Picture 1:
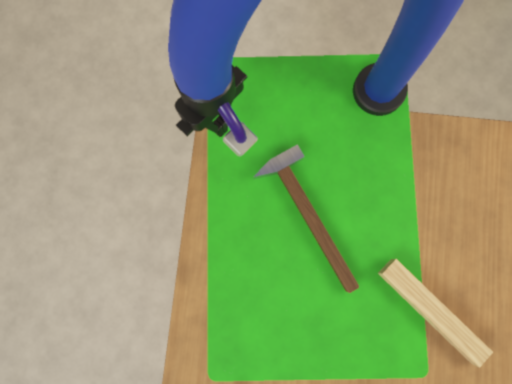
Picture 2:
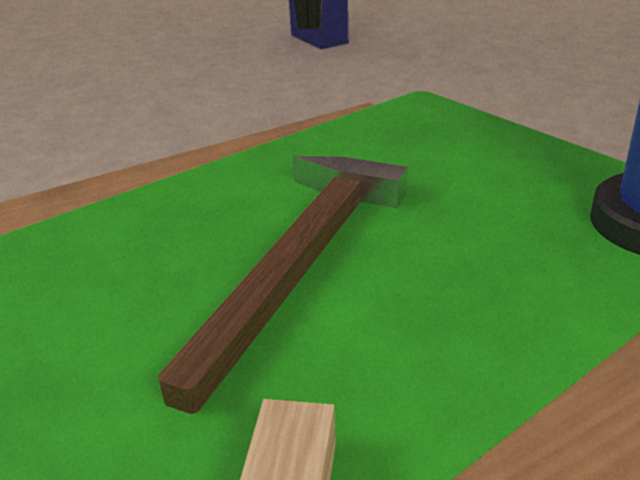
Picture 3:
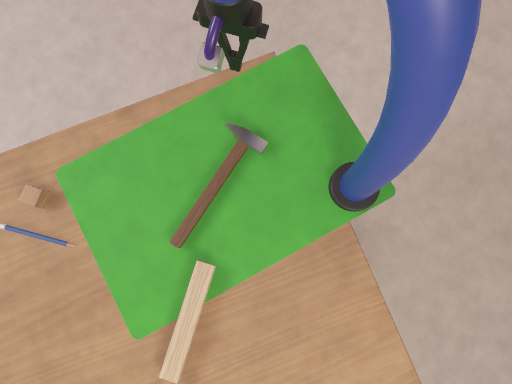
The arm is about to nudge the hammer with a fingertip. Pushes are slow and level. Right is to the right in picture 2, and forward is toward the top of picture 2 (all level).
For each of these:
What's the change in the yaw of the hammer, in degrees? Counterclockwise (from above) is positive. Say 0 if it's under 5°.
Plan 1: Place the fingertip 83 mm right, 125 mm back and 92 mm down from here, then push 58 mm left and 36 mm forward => 24
